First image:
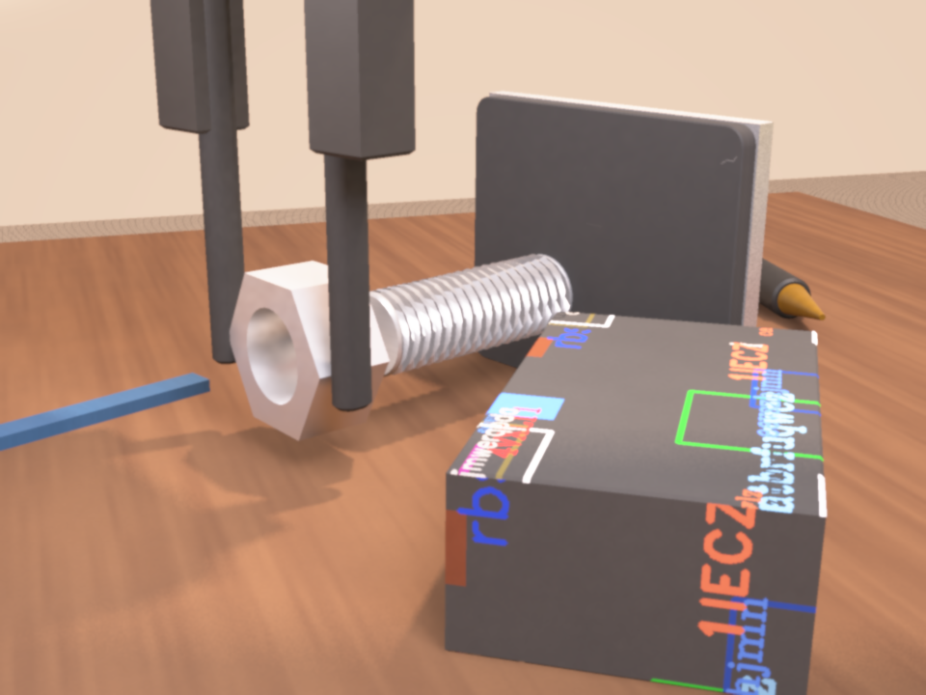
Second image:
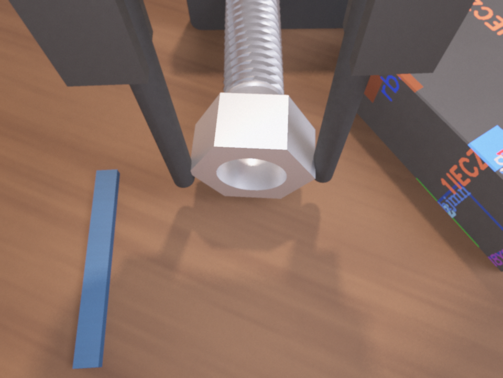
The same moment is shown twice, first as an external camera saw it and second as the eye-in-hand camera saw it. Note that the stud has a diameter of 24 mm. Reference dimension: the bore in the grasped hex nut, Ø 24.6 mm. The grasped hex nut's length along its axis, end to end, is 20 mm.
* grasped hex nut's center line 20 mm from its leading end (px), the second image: (251, 174)
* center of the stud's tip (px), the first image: (371, 335)
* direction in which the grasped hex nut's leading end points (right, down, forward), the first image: [0.78, -0.19, 0.60]
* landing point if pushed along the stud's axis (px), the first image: (372, 332)
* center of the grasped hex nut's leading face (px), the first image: (340, 340)
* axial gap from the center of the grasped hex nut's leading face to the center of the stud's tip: 10.7 mm
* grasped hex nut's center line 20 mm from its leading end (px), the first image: (272, 355)
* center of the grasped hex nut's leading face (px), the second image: (254, 126)
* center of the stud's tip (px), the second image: (254, 104)

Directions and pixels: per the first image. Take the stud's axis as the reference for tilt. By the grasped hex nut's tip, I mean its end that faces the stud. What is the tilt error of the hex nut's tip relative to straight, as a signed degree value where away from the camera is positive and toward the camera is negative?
-4.1°

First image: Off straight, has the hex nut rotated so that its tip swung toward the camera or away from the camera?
Toward the camera
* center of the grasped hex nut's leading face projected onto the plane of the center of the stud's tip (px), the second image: (254, 102)
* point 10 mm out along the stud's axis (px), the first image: (341, 343)

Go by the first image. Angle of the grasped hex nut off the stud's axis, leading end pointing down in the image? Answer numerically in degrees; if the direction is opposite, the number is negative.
1.2

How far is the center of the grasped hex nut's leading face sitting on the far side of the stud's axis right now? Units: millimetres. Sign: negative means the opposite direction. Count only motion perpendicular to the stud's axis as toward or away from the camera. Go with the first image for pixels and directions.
-0.5
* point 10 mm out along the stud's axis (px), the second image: (254, 126)
